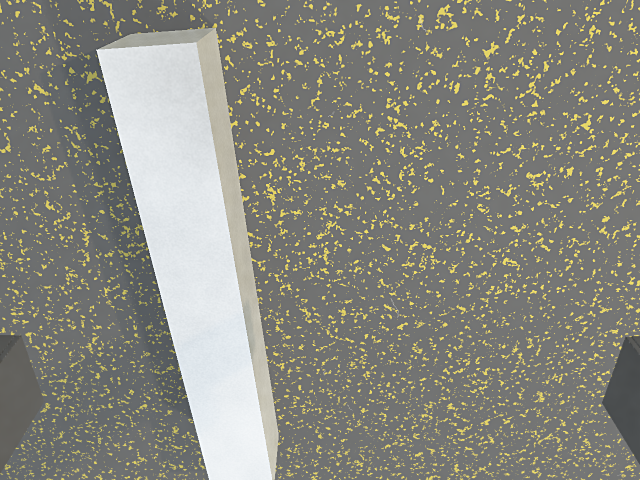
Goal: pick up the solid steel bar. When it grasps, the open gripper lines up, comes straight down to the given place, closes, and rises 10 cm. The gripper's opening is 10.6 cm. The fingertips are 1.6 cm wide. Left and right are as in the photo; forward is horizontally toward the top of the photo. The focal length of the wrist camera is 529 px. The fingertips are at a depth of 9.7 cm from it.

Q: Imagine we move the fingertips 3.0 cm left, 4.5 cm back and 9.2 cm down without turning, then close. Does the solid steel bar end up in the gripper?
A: Yes.
